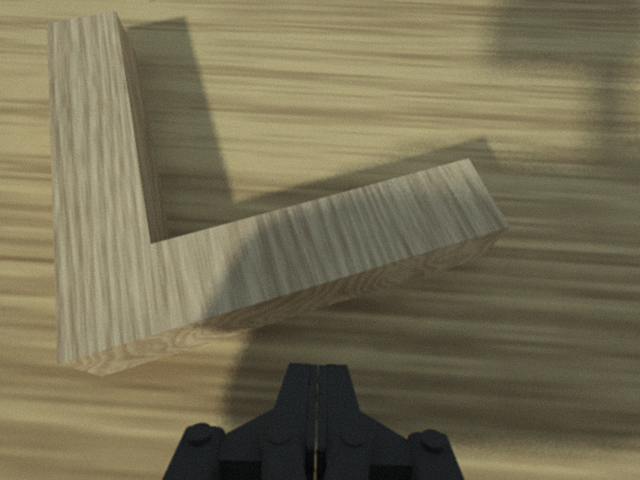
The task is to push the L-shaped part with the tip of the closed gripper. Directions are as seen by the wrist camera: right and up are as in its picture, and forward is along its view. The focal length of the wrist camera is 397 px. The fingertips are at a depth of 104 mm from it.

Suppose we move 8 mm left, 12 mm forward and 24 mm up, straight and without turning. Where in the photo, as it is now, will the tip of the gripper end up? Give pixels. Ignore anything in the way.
(289, 290)

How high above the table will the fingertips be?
17 mm

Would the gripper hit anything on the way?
Yes.

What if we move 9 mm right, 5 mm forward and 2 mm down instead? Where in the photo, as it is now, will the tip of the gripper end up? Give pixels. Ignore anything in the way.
(349, 389)
